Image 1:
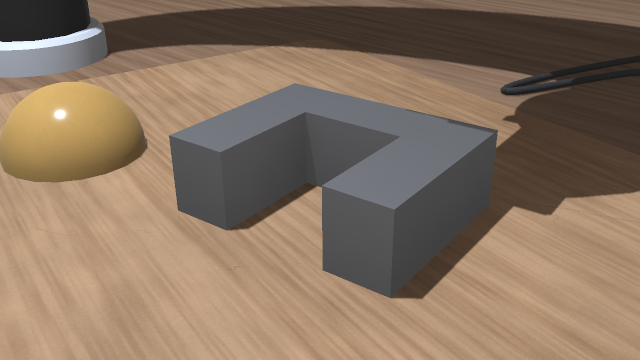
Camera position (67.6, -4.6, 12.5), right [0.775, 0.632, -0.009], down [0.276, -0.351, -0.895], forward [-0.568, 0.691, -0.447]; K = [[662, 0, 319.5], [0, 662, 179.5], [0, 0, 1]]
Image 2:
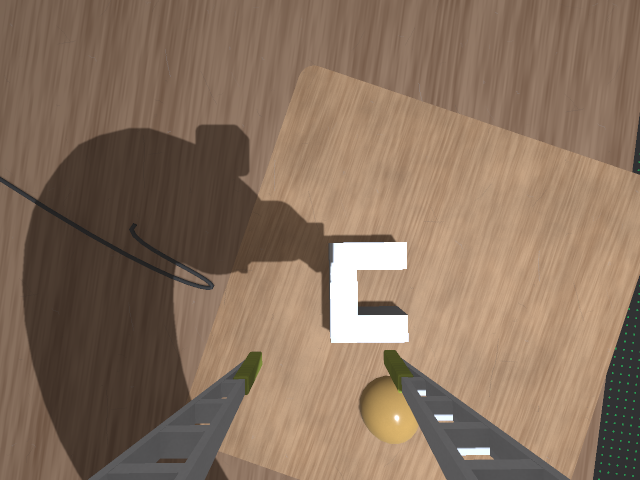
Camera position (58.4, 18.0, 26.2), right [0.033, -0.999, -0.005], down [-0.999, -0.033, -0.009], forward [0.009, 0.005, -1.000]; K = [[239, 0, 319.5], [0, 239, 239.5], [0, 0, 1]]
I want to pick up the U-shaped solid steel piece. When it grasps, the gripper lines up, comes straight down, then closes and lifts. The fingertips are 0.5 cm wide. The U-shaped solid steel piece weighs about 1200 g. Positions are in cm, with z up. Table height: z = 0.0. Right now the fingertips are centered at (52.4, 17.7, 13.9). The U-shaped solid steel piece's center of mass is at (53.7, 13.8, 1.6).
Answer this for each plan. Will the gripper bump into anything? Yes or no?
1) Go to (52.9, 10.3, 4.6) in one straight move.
No
